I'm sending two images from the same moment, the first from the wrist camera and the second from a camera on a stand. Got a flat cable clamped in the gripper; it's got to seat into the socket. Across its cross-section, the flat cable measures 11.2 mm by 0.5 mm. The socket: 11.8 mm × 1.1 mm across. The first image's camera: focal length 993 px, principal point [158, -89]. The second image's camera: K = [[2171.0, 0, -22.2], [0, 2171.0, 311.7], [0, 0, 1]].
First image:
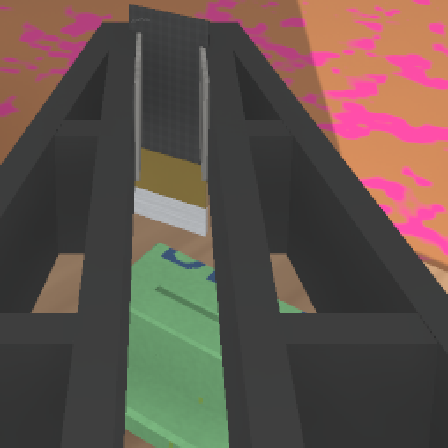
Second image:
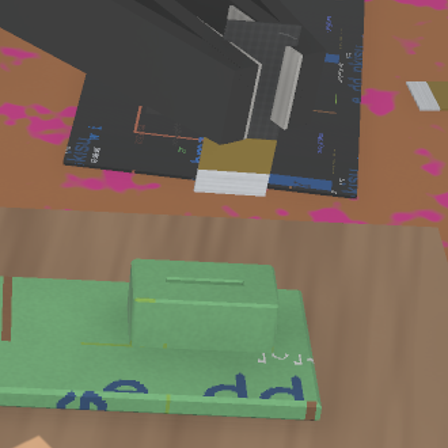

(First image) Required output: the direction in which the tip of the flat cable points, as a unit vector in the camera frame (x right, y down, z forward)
[0.00, 0.96, 0.29]
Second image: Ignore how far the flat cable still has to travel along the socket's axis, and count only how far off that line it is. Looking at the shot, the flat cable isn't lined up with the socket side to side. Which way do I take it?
Left
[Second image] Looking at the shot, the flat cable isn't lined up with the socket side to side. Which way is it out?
Right
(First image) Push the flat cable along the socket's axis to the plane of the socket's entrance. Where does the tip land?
[161, 310]
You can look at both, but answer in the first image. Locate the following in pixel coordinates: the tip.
[167, 222]
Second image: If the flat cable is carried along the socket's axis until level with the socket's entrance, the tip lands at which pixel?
[220, 269]
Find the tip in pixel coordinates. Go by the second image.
[229, 193]
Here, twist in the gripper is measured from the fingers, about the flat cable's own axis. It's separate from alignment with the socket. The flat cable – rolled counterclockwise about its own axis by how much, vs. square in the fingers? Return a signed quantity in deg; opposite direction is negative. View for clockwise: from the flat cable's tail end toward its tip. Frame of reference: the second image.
-29
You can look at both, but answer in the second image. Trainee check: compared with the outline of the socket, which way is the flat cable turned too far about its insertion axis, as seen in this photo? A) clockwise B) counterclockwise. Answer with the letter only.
B
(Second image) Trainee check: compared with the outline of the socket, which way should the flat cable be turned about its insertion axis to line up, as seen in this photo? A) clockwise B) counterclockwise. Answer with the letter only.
A
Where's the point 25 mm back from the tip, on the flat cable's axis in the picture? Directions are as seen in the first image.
[168, 46]
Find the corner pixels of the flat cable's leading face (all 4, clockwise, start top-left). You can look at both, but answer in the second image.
[193, 190], [264, 194], [264, 196], [194, 191]
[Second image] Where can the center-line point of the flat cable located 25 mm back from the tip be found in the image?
[258, 49]
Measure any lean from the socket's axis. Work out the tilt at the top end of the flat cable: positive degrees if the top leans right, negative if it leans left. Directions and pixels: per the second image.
+4°
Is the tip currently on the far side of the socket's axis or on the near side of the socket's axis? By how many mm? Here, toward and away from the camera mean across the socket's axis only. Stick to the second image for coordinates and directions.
Far side, 4.0 mm
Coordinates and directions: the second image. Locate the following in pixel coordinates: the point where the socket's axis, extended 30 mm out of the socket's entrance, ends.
[224, 113]
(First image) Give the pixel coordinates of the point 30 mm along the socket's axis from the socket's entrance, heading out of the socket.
[208, 110]
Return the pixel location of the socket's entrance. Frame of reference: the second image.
[204, 281]
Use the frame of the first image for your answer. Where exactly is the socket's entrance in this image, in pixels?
[192, 304]
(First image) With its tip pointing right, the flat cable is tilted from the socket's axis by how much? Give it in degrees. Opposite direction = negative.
4
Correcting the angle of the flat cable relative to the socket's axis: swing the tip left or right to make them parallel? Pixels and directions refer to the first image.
Left
